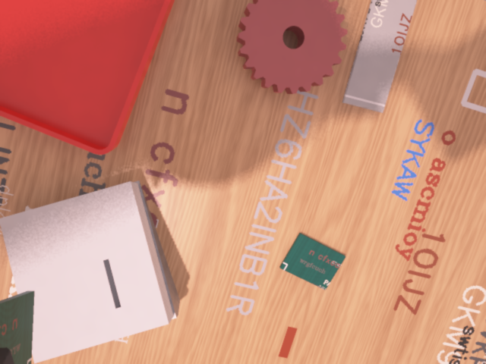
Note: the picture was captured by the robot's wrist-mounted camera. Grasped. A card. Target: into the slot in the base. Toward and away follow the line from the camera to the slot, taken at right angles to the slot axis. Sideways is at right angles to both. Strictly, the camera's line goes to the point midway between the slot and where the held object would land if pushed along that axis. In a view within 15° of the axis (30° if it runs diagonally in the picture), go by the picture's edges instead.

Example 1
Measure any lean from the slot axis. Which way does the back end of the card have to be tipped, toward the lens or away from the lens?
Away from the lens

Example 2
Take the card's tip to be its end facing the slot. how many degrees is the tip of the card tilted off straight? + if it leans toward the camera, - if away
-5°

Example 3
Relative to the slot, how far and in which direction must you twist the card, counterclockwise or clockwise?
Twist it 16° counterclockwise.
